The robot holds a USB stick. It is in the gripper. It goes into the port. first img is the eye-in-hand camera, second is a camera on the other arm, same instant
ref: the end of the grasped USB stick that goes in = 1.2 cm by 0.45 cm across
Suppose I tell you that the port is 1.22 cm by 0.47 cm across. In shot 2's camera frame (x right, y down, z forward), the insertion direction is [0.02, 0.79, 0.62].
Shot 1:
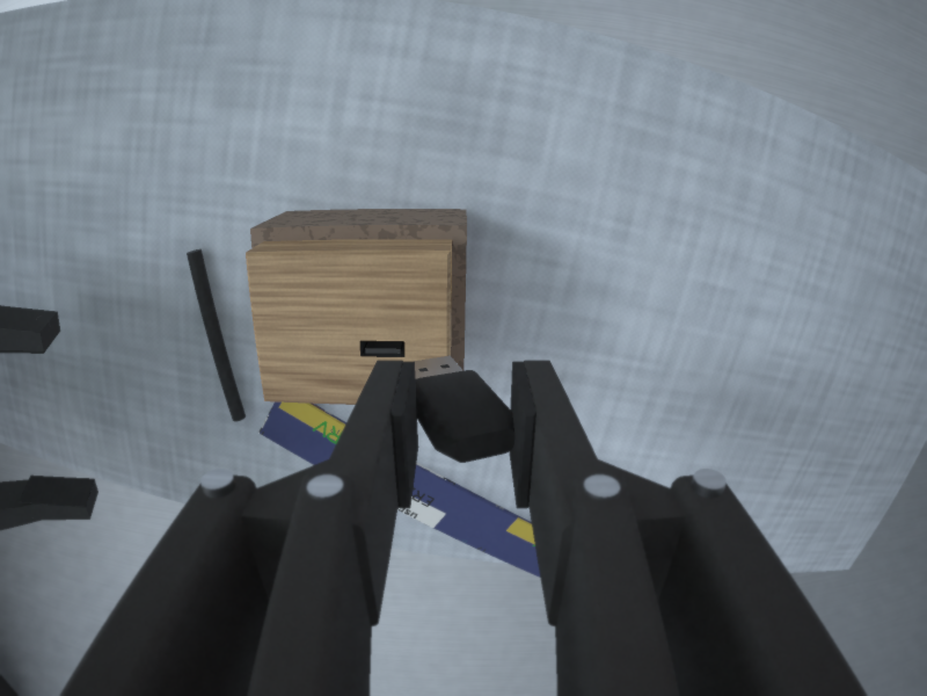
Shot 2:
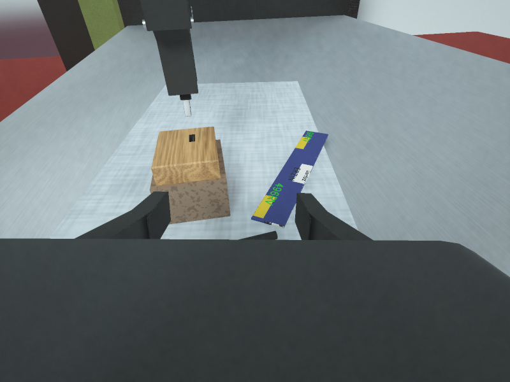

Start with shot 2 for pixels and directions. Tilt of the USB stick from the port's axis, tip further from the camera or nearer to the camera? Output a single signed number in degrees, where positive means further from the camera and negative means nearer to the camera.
-20.6
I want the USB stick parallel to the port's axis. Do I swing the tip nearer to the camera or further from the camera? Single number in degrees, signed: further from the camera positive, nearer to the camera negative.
20.6
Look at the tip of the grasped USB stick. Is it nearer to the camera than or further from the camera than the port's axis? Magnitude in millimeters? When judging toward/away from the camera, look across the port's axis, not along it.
further, 13 mm
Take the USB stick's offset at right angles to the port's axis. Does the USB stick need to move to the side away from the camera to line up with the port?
No
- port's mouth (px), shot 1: (382, 349)
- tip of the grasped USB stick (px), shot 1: (427, 367)
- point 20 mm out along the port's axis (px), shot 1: (370, 382)
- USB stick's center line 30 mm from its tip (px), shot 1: (472, 428)
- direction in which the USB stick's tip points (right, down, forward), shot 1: [-0.35, -0.37, 0.86]
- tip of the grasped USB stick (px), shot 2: (188, 116)
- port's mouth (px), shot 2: (192, 138)
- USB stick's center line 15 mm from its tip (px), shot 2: (185, 95)
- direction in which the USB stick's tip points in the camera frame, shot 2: [0.08, 0.95, 0.30]
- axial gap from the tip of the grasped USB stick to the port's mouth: 12 mm
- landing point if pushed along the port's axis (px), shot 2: (191, 130)
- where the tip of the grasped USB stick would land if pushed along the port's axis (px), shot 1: (430, 347)
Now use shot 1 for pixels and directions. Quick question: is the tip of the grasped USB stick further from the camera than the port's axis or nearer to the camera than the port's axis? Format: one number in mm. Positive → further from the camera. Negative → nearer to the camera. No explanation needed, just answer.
-4
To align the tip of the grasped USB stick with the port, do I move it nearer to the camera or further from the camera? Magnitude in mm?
further, 4 mm
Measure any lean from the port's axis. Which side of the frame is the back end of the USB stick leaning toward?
Right
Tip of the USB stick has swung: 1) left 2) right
1
